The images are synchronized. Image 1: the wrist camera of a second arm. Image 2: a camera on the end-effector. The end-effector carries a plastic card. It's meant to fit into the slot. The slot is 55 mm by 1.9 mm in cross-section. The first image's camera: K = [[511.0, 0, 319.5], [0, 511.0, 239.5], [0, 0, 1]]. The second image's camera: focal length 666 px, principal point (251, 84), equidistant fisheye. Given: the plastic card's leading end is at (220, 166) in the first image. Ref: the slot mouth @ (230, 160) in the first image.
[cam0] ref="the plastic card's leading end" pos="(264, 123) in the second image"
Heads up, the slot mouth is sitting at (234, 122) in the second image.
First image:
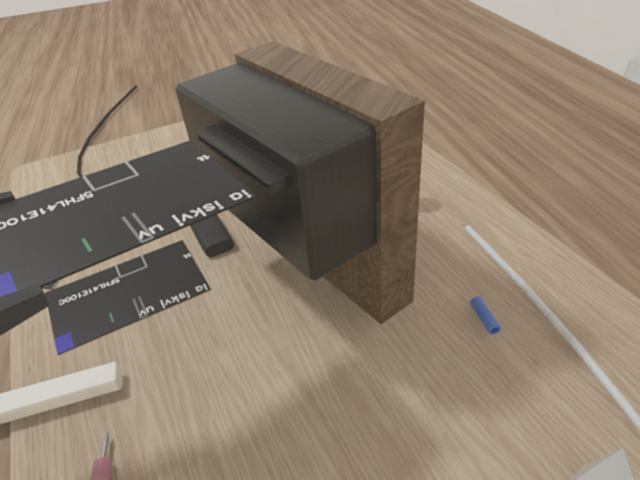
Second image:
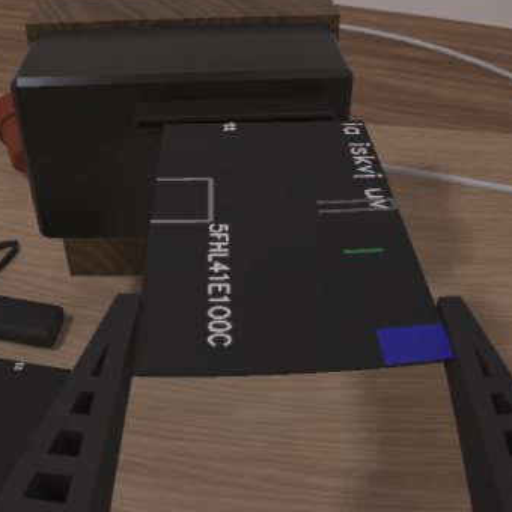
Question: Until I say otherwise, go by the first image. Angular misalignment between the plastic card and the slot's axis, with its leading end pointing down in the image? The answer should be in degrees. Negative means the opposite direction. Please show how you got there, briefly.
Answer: Leading end at (220, 166)
50 mm back along its center line: (88, 215)
If it were straight, that would be at (92, 222)
The difference has a component of 8.3 px up in the image
At about 3.04 px/mm, that's 8.3 / 3.04 = 2.7 mm
Its tail end leans asin(2.7 / 50) = 3° that way, so its leading end points down in the image
So: 3

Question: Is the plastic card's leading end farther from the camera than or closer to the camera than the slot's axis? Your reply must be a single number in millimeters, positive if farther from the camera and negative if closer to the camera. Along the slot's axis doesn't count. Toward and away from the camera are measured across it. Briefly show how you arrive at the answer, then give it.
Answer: The first image: leading end at (220, 166), slot at (230, 160)
The second image: leading end at (264, 123), slot at (234, 122)
Let g be the gap along the axis, d the offset away from the first image's camera, and s the offset downward in the first image
s ≈ 0.5 mm
In the first image it looks 4.2 mm out along the axis: 0.93 g + 0.36 d = 4.2
In the second image it looks 7.9 mm across the axis (right is positive): -0.89 d + 0.45 s = 7.9
Solving: g = 7.9 mm, d = -8.6 mm
So: -8.6

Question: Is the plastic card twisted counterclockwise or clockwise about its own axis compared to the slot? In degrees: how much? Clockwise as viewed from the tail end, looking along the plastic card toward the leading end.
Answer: 0°
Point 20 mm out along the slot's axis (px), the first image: (185, 180)
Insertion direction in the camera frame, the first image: [0.78, -0.45, 0.44]
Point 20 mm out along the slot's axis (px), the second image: (239, 162)
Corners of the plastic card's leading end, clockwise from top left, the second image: (169, 123), (358, 120), (357, 123), (169, 126)
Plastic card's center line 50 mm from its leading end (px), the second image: (279, 239)
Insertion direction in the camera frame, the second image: [-0.08, -0.46, 0.88]
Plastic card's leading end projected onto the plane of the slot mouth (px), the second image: (262, 109)
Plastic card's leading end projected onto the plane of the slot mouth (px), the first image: (238, 158)

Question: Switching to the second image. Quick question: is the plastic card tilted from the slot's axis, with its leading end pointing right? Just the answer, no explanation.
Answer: Yes

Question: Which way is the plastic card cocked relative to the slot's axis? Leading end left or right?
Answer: Right
